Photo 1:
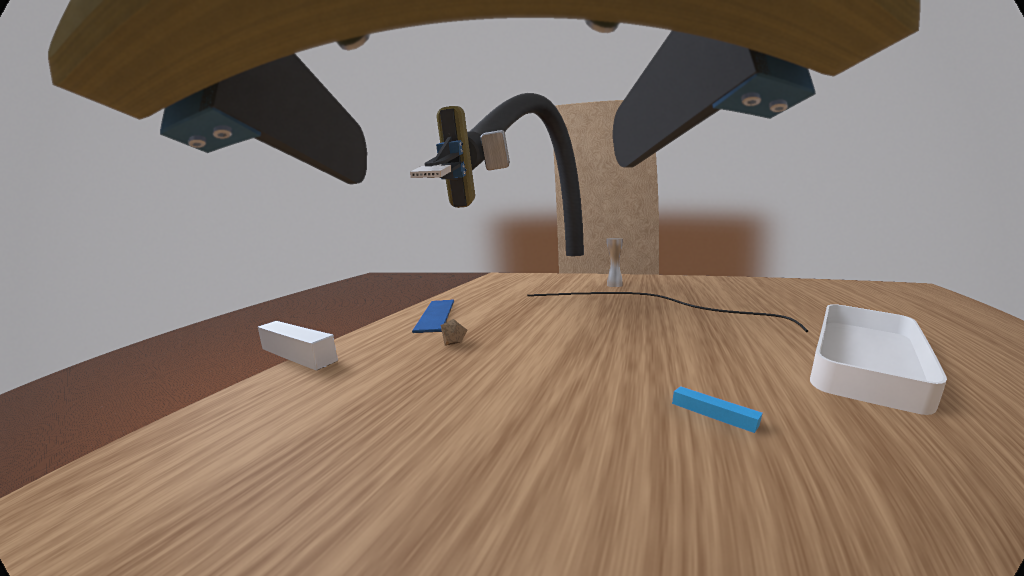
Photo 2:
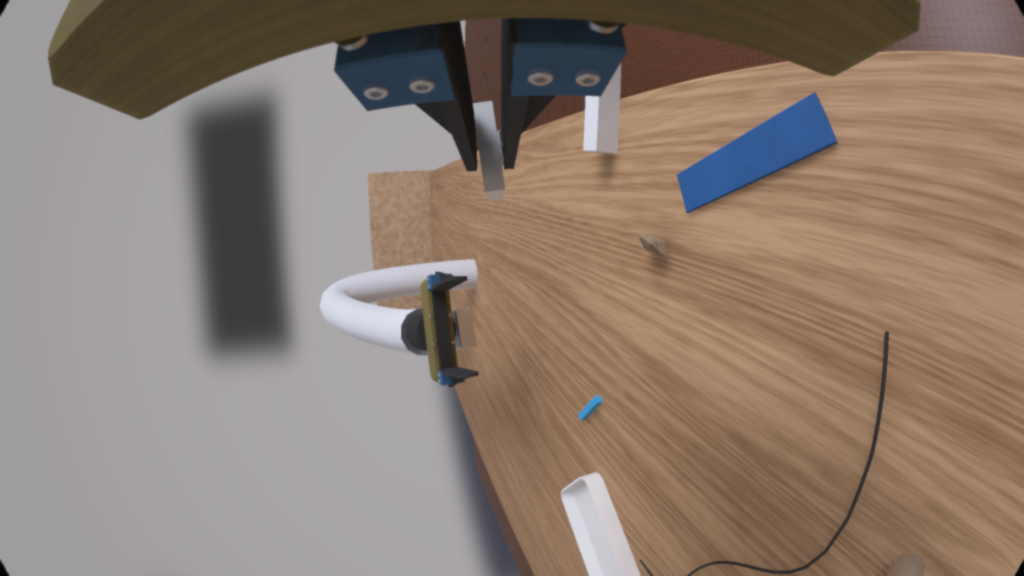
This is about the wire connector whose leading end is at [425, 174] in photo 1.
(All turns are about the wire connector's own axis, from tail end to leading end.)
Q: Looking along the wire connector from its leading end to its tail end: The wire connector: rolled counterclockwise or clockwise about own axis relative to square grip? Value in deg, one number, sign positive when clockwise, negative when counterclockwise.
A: 5
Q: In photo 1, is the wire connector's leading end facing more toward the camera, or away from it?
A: toward
